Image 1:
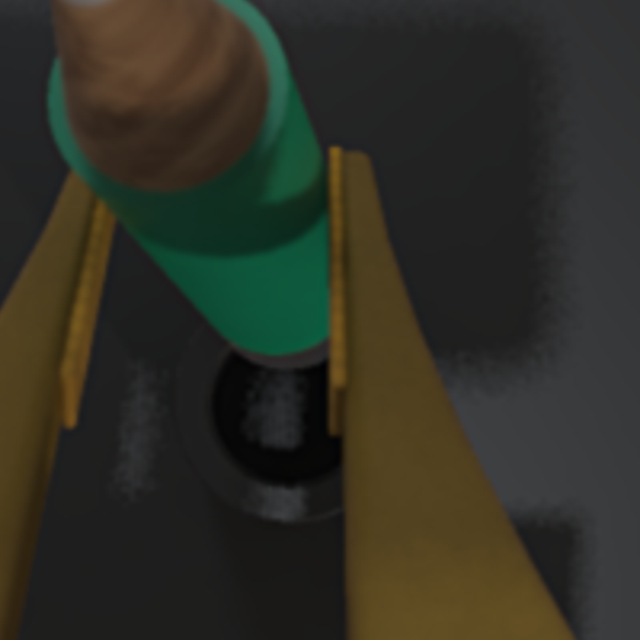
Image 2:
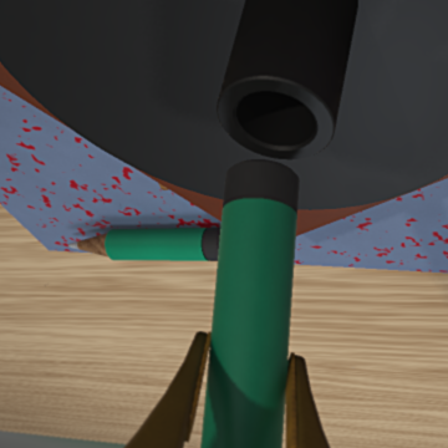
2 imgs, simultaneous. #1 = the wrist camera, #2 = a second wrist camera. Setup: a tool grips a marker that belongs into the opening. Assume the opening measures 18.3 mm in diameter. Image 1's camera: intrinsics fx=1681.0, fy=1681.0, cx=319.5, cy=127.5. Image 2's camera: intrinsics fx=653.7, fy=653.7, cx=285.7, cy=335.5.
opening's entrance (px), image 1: [290, 401]
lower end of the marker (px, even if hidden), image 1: [289, 292]
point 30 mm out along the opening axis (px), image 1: [294, 393]
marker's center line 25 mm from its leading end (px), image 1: [257, 238]
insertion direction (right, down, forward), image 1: [-0.03, 0.19, 0.98]
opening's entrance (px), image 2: [275, 122]
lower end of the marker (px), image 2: [262, 175]
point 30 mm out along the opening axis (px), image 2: [248, 236]
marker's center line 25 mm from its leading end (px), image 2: [255, 274]
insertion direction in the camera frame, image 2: [0.18, -0.91, 0.36]
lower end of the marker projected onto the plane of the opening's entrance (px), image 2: [267, 153]
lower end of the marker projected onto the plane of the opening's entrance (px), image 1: [289, 296]
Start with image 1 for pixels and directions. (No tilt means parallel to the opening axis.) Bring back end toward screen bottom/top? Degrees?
Toward screen bottom, 6.9°
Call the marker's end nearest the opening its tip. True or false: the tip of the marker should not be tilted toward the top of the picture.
False
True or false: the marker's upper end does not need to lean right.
false
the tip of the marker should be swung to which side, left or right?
left
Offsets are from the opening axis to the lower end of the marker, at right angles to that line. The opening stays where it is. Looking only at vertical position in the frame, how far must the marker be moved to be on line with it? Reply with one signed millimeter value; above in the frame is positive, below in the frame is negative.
-12.0 mm
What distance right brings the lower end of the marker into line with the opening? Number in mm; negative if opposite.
0.2
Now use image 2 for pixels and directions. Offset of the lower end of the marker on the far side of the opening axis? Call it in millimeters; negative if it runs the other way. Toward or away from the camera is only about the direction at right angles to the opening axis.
12.0
